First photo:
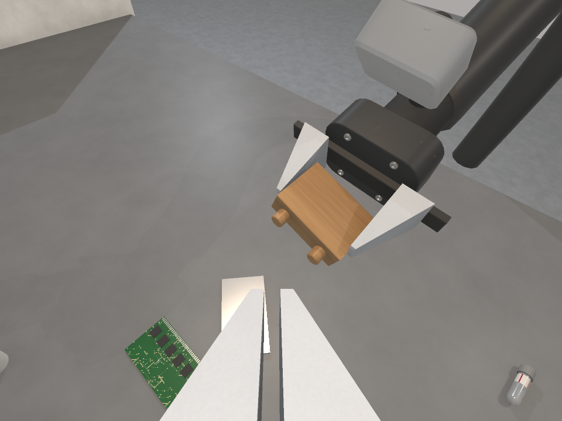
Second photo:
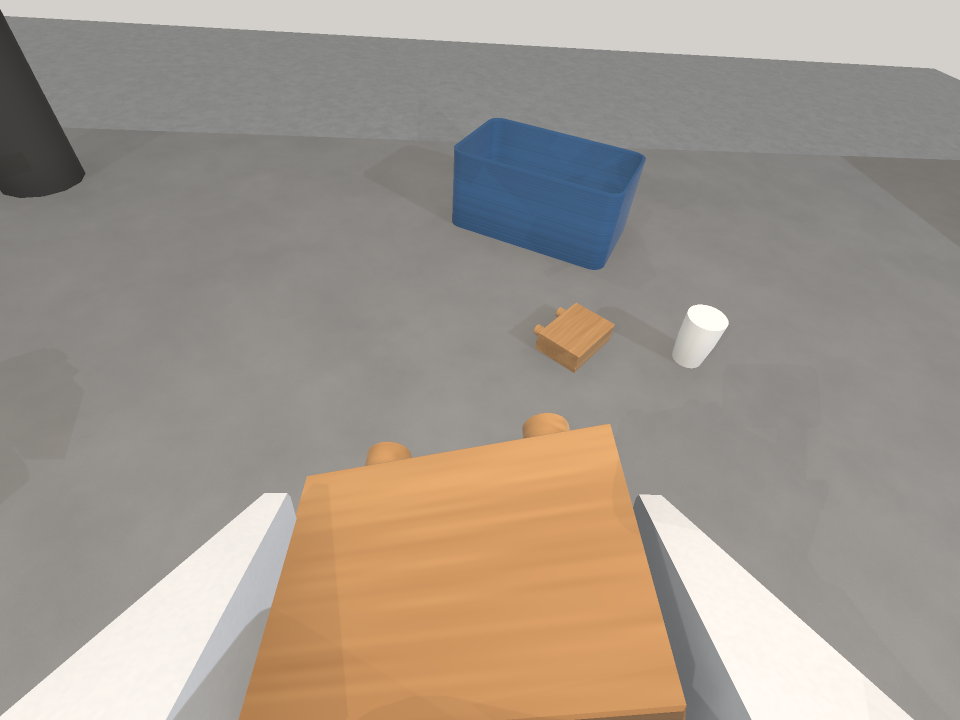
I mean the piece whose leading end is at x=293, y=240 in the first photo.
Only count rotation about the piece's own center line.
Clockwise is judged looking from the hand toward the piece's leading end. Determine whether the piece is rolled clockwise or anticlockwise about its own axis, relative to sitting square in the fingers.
Anticlockwise
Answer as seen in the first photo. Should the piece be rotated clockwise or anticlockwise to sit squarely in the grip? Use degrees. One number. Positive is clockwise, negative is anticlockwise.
-16.2
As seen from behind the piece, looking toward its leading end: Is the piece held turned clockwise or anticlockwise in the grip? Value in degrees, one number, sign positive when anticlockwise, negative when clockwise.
16.2
